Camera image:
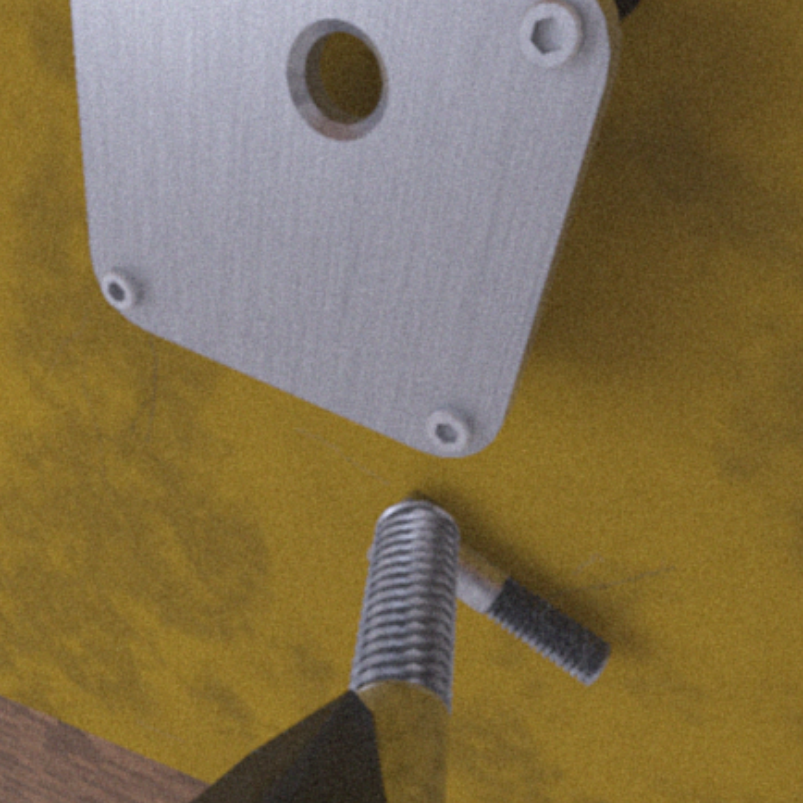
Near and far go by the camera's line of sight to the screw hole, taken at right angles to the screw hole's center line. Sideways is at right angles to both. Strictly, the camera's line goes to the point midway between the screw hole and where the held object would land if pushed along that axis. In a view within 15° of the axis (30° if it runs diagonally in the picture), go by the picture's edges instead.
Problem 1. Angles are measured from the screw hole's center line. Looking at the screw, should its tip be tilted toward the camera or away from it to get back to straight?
toward
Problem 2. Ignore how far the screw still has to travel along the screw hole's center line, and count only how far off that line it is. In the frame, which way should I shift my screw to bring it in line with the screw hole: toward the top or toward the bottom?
top
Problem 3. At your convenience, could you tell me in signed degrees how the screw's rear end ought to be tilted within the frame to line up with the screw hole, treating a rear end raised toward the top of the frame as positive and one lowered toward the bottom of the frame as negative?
+15°
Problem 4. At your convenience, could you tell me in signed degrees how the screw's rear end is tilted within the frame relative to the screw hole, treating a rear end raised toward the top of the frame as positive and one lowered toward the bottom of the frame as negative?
-15°
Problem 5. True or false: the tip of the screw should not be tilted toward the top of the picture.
True
